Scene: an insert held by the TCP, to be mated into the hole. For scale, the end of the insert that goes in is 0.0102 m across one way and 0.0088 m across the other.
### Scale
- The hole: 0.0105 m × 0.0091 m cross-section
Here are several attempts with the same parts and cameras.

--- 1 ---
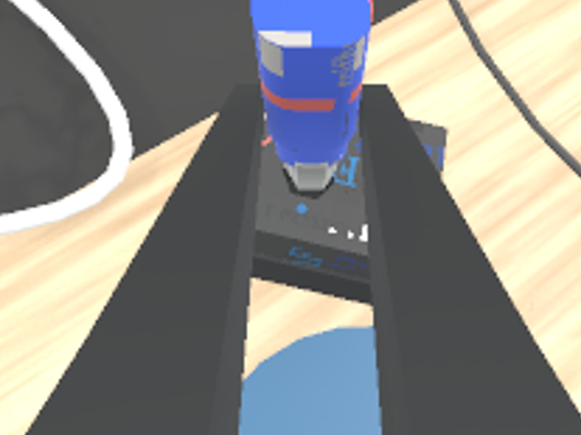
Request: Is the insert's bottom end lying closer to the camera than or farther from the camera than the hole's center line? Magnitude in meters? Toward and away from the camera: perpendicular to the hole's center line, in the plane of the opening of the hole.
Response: 0.0000 m
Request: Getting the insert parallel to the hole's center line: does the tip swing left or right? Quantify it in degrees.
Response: left, 6°
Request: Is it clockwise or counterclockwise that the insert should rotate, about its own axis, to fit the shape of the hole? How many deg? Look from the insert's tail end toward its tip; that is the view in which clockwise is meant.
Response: clockwise, 11°
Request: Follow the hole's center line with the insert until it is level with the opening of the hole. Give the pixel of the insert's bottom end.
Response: (308, 175)
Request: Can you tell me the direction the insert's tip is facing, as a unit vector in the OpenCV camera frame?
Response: [0.00, 0.39, 0.92]

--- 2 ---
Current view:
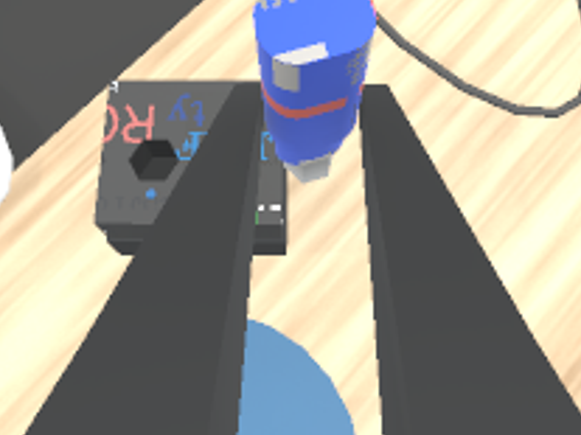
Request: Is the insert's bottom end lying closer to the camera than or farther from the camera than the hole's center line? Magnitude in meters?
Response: closer, 0.0130 m
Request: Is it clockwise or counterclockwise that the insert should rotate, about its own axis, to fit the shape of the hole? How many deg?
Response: clockwise, 17°
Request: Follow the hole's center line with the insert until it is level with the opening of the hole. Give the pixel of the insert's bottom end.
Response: (309, 175)
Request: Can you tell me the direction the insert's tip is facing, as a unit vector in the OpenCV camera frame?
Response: [-0.02, 0.34, 0.94]

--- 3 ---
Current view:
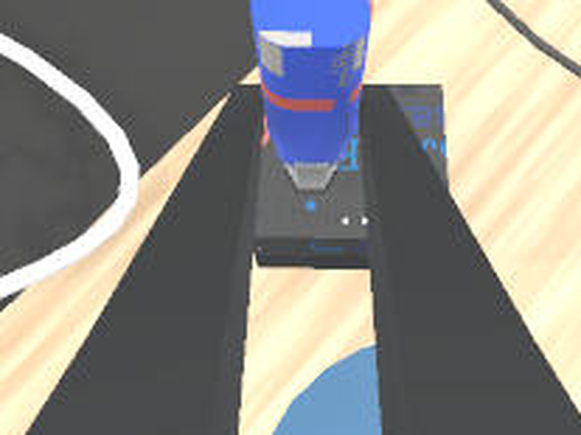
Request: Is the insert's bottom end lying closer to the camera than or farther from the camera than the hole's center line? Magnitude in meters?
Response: 0.0000 m
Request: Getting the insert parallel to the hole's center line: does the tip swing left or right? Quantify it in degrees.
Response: 0°
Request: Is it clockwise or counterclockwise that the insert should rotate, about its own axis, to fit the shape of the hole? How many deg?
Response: 0°
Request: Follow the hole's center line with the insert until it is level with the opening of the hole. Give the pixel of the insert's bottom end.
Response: (311, 169)
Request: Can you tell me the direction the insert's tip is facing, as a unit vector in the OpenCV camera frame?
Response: [0.00, 0.39, 0.92]
